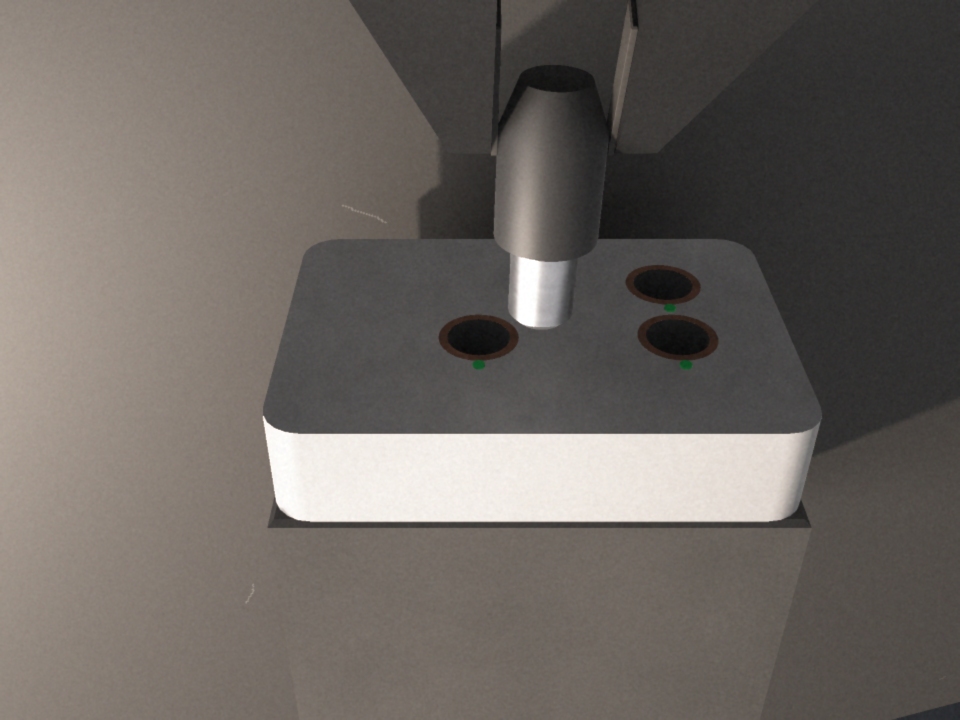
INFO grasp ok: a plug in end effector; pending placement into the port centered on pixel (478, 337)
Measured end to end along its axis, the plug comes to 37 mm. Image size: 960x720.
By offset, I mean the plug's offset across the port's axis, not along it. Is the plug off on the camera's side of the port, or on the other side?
the camera's side
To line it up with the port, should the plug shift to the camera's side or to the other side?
the other side
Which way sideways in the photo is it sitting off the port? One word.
right
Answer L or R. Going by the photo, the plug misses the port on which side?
R
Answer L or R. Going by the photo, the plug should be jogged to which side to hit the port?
L
